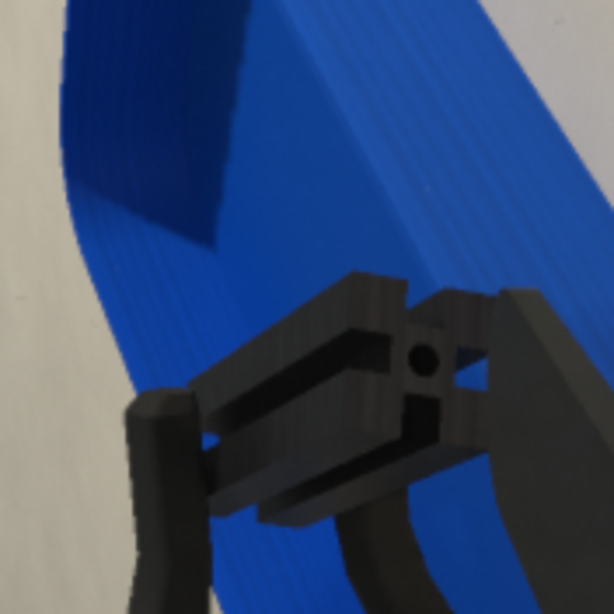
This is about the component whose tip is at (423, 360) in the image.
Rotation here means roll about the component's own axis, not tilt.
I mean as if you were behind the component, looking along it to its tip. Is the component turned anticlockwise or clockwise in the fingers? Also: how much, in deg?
16° anticlockwise

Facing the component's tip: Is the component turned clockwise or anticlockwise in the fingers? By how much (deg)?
16° clockwise

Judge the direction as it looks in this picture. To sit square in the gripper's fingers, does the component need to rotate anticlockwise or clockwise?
Anticlockwise

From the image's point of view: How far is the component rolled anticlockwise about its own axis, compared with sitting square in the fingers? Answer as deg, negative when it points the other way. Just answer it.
-16
